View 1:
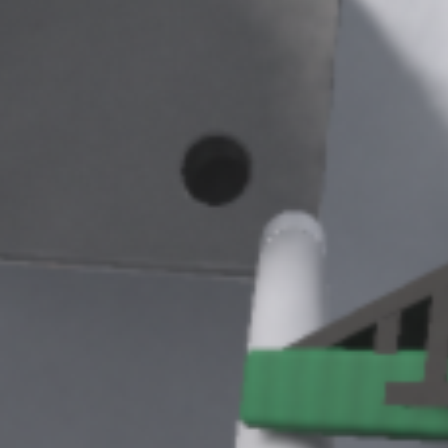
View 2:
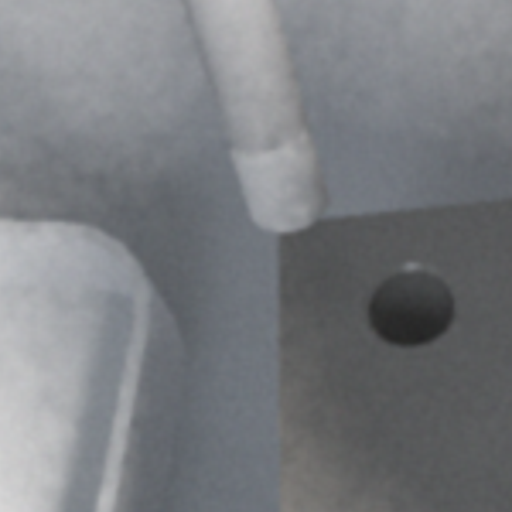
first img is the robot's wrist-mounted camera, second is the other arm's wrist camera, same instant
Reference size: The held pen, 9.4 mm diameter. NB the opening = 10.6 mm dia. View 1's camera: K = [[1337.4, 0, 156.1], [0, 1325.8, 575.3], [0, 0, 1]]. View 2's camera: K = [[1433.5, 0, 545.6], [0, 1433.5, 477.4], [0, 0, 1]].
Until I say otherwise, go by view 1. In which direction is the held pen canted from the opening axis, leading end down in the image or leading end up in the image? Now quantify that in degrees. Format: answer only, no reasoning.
16 deg up
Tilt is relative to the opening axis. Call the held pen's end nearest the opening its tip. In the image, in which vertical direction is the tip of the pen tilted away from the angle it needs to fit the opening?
Up
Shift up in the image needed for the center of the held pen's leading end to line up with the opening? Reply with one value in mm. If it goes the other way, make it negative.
+11.1
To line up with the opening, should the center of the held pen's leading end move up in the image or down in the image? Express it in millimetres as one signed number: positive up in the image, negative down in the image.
+11.1
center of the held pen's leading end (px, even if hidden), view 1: [292, 241]
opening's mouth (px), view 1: [215, 170]
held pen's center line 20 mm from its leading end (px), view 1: [291, 276]
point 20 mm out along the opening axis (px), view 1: [208, 155]
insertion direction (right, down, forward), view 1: [0.09, -0.19, 0.98]
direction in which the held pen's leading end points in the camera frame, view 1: [0.10, -0.46, 0.88]
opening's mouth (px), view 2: [410, 305]
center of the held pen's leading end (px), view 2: [292, 211]
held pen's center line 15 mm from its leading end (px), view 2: [261, 107]
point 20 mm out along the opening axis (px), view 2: [382, 213]
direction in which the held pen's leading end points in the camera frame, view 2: [0.10, 0.63, 0.77]
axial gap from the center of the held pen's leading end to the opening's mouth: 7.3 mm
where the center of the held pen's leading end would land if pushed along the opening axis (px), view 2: [305, 244]
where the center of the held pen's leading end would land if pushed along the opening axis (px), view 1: [292, 244]
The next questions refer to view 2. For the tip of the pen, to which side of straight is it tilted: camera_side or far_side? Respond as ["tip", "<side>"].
["tip", "camera_side"]
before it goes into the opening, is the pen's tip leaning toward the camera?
yes
